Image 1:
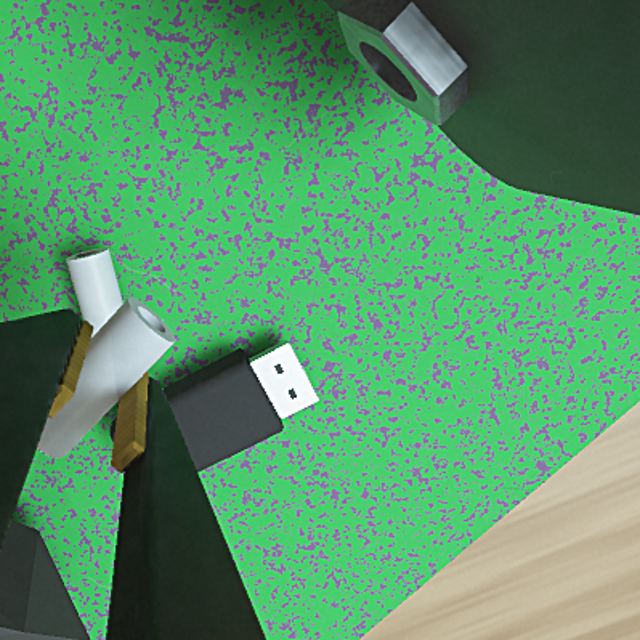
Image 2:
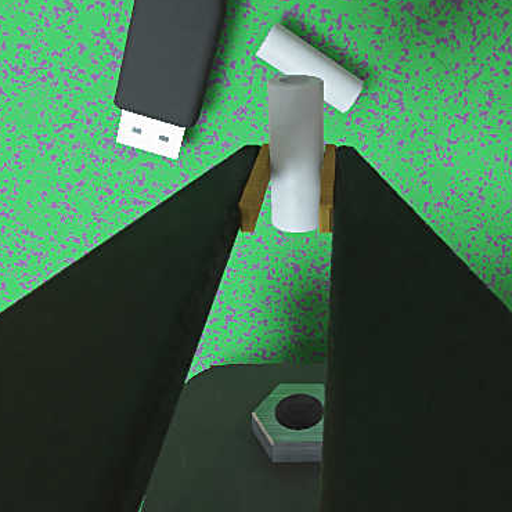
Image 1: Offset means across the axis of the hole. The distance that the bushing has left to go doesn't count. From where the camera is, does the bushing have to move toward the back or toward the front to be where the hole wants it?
back
